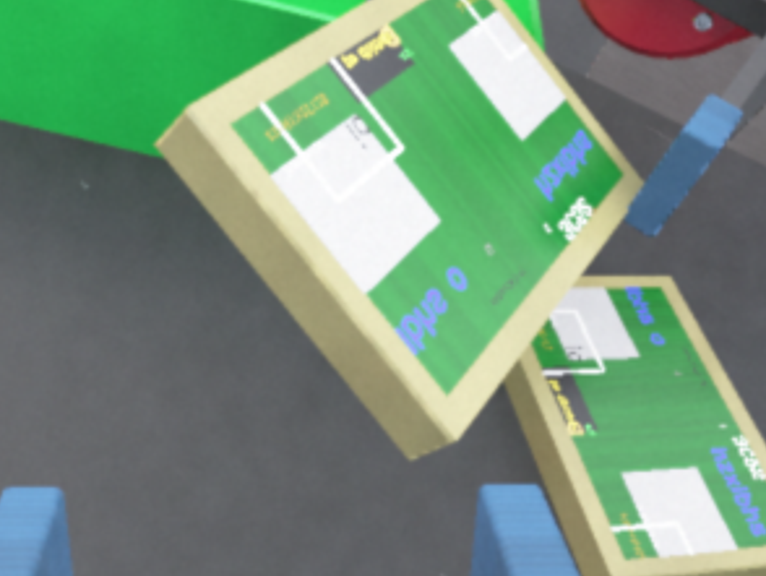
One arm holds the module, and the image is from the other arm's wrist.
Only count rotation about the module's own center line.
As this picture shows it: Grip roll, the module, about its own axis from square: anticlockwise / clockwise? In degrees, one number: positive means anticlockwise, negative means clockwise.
-23

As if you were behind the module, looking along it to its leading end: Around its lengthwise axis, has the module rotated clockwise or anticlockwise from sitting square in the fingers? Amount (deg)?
Anticlockwise, 23 degrees

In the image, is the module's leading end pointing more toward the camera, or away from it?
Toward
